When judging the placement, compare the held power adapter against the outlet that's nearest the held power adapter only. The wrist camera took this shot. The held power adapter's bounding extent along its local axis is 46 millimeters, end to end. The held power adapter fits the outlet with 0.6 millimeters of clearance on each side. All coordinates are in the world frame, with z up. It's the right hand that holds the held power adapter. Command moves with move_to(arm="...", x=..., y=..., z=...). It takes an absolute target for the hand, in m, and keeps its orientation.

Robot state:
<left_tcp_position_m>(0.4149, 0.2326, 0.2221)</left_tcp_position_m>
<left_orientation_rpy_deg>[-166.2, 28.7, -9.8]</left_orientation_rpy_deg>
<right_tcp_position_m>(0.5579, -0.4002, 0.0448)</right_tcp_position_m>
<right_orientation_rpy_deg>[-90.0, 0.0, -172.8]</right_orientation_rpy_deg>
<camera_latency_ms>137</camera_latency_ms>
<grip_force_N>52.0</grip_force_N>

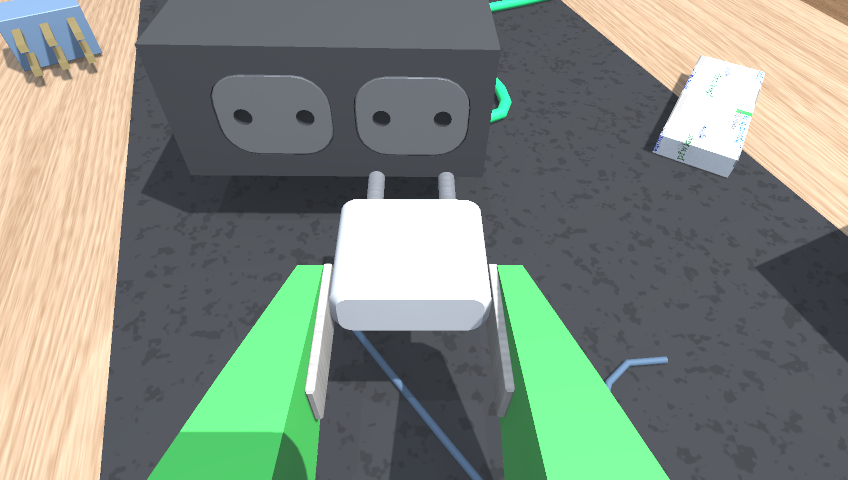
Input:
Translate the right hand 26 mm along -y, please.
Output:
move_to(arm="right", x=0.5579, y=-0.4262, z=0.0448)
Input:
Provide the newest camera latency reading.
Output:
137 ms
